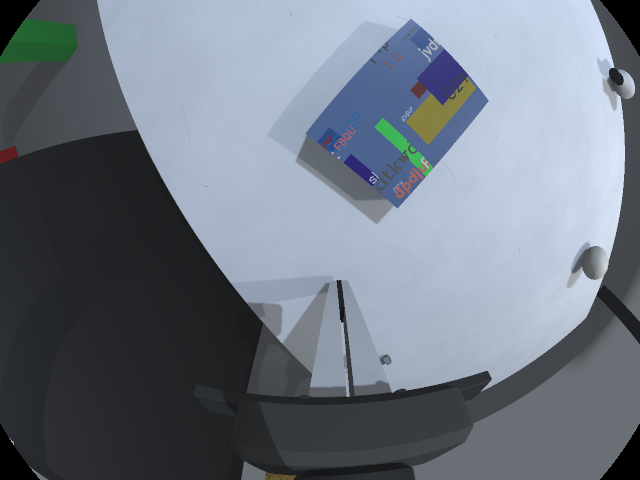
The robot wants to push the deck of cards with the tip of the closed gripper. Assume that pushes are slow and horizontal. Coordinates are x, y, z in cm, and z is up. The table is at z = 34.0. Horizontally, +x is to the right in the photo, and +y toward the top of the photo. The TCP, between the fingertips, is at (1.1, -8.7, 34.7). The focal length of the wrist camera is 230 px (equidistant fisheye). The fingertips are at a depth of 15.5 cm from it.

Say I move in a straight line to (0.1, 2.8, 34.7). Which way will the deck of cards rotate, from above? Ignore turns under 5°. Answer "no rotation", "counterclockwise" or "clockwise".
clockwise

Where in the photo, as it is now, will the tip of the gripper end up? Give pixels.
(326, 103)

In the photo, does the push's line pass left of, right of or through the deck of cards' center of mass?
Left of it
